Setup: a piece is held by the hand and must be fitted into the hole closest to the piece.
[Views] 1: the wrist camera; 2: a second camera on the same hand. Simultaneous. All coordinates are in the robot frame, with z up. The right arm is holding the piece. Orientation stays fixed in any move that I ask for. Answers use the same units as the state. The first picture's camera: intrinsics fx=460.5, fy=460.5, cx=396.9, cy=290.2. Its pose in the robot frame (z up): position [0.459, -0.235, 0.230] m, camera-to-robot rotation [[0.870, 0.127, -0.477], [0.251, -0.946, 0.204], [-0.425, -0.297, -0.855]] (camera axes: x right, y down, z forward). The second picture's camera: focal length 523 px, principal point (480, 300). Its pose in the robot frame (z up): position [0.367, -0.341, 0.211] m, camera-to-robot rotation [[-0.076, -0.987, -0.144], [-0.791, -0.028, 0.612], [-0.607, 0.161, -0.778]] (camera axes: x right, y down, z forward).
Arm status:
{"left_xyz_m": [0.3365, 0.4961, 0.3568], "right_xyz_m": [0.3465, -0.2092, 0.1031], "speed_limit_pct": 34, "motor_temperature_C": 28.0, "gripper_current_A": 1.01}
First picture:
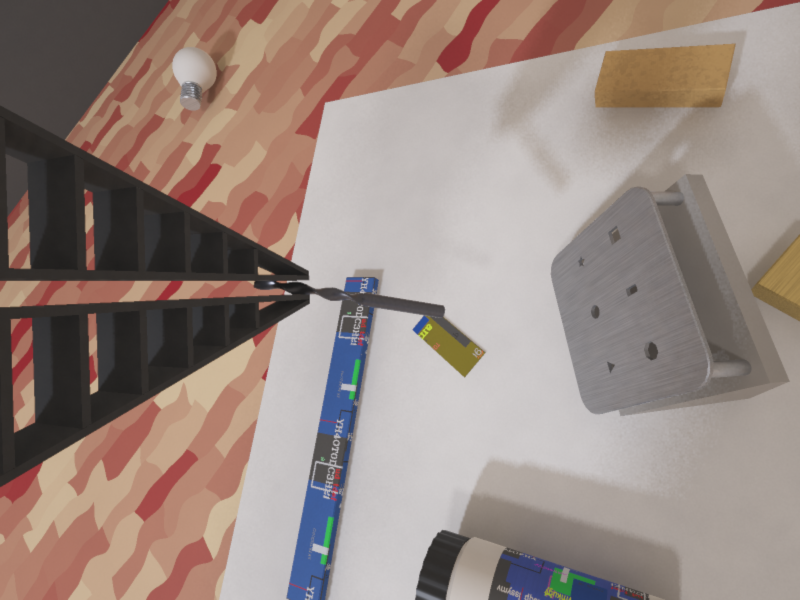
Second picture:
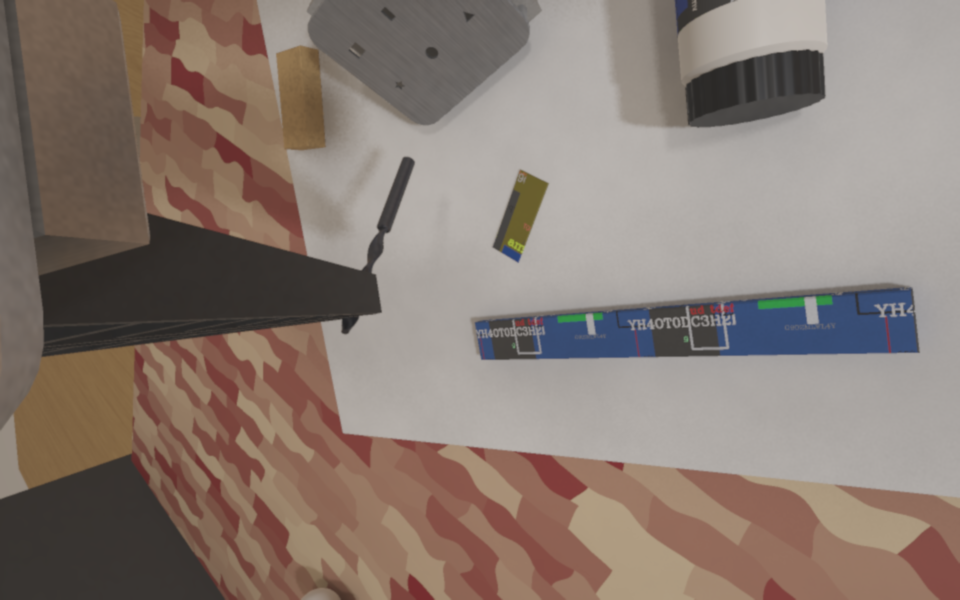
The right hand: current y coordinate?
-0.2092 m

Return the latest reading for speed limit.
34%

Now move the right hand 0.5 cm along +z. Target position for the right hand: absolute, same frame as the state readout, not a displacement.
[0.3465, -0.2092, 0.1081]
